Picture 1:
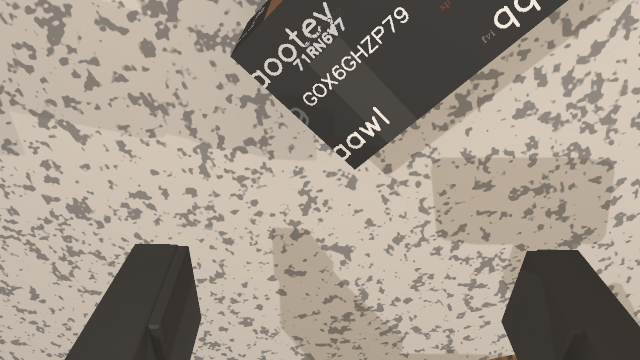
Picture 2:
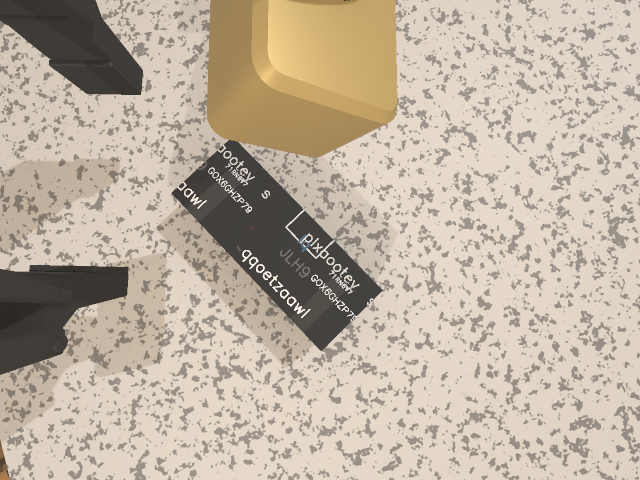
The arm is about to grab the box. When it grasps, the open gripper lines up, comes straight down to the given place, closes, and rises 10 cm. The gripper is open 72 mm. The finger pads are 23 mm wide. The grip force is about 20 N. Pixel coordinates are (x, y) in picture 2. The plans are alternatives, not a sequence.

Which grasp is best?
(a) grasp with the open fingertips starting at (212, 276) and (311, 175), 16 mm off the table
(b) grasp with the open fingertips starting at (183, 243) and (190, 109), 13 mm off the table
(a)
